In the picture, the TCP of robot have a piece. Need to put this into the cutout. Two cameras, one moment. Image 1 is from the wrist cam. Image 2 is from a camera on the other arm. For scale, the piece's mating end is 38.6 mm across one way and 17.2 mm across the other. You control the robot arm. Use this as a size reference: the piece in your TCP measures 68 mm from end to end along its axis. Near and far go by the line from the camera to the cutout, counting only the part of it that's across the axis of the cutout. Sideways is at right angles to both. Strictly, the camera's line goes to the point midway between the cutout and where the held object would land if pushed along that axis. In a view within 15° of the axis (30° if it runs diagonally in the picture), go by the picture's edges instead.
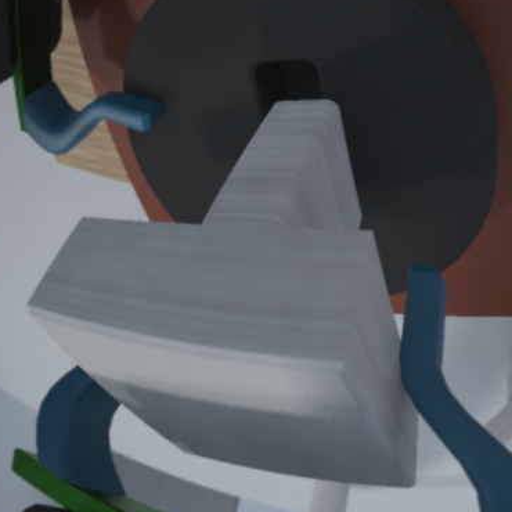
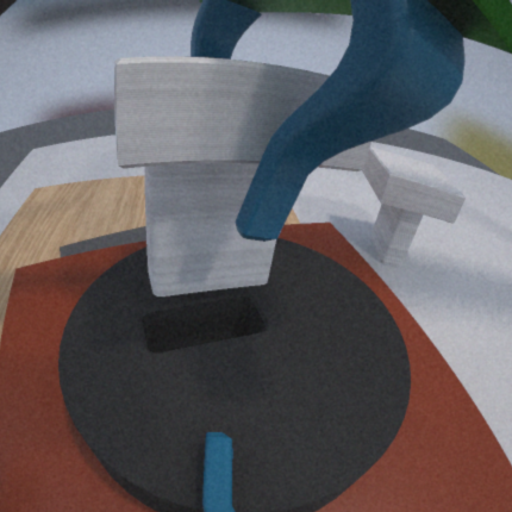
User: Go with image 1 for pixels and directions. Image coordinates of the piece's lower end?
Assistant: (319, 167)
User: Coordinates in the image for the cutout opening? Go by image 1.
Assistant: (296, 130)
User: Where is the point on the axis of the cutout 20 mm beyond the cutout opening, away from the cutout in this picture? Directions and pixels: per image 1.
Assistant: (267, 174)
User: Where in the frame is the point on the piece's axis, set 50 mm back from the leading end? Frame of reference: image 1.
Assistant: (256, 337)
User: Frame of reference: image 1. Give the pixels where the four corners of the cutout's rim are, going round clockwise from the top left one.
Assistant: (250, 64), (314, 60), (340, 190), (283, 189)
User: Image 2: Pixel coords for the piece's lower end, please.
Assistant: (207, 274)
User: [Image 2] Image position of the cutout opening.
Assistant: (203, 320)
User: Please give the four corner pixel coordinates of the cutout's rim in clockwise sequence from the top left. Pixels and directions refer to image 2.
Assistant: (140, 312), (250, 292), (268, 329), (148, 353)
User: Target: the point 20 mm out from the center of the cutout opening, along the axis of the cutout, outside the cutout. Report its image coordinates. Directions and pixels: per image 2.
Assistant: (203, 273)
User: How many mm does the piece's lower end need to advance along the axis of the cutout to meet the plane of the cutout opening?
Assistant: 11 mm
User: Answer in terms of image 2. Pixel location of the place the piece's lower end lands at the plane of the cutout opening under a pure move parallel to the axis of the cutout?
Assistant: (207, 299)
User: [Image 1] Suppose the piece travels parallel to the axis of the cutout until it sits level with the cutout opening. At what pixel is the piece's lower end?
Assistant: (331, 143)
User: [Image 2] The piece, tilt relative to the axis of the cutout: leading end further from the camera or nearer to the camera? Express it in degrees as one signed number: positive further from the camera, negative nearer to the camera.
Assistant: -3
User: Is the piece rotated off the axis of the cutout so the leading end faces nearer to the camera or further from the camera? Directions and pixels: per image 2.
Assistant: Nearer
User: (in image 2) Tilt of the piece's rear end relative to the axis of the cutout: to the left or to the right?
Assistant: Right
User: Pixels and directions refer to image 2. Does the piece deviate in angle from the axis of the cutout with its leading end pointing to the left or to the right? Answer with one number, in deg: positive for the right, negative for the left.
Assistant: -2
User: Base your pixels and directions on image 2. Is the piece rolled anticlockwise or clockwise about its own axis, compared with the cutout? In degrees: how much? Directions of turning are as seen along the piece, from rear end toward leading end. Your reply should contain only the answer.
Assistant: 0°
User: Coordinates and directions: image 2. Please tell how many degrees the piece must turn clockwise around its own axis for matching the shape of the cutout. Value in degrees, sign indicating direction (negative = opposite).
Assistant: 0
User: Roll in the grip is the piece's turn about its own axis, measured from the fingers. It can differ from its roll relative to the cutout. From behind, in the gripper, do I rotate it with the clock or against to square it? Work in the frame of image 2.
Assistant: against
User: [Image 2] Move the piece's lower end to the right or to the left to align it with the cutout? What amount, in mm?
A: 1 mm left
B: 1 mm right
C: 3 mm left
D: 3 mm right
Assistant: A
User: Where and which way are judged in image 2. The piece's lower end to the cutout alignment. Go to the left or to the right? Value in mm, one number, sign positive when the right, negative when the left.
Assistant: -1
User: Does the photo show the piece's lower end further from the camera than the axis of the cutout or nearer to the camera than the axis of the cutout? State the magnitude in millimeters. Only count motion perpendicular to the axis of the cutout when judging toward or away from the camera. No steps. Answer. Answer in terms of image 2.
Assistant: Further, 11 mm
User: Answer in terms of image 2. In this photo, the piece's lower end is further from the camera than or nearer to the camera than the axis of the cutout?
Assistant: Further
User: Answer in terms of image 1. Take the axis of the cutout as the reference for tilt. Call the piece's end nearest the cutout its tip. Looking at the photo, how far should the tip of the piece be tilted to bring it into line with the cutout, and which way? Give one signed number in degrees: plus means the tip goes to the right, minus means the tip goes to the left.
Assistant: 3°
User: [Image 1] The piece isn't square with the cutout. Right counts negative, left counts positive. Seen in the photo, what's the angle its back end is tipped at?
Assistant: -3°
